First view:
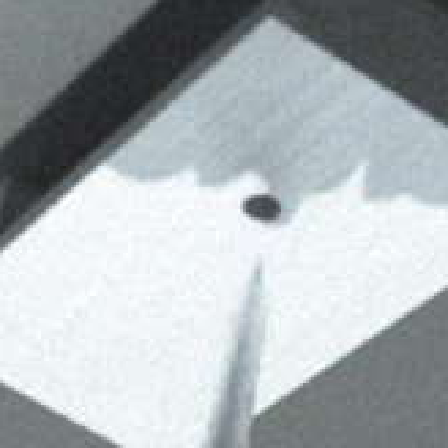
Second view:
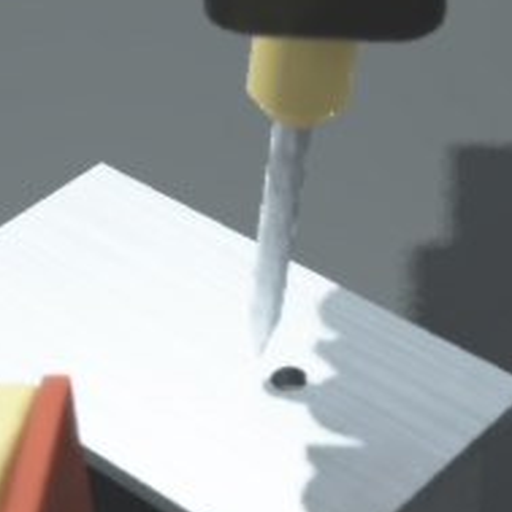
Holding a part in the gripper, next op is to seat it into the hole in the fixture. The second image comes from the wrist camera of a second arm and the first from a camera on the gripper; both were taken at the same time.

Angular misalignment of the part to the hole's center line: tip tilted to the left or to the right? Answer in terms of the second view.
Left
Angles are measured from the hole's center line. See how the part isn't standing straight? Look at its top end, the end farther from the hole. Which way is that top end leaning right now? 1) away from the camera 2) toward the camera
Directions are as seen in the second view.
1
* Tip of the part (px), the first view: (260, 255)
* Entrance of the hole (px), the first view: (261, 208)
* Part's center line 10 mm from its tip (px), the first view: (240, 362)
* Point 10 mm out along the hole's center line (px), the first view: (257, 326)
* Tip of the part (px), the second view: (257, 357)
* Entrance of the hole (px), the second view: (288, 378)
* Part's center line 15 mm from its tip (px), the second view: (281, 202)
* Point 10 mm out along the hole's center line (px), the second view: (285, 286)
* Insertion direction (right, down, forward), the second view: [0.01, 0.70, 0.71]
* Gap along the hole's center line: 2 mm
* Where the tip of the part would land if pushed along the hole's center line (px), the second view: (258, 378)
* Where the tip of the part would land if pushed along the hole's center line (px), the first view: (261, 229)
